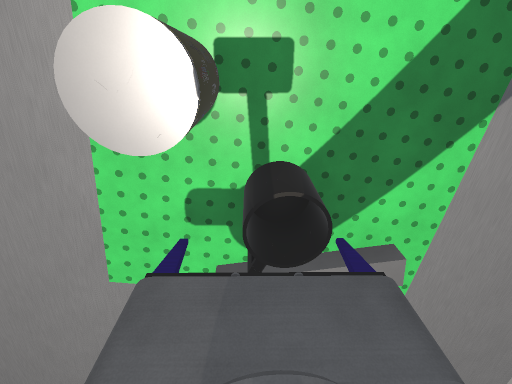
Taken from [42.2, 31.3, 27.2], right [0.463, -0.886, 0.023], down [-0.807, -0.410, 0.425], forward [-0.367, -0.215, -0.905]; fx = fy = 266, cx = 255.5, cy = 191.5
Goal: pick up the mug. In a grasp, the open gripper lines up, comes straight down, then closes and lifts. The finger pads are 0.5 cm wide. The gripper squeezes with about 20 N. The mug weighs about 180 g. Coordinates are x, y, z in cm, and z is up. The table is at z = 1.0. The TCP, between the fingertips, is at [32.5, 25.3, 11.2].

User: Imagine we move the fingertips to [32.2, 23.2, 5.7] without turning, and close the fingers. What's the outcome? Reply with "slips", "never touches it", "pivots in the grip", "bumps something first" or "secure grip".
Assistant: secure grip

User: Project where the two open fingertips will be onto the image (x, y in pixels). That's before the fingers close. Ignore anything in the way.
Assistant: [221, 216] and [335, 216]

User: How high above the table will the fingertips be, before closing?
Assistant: 4.7 cm
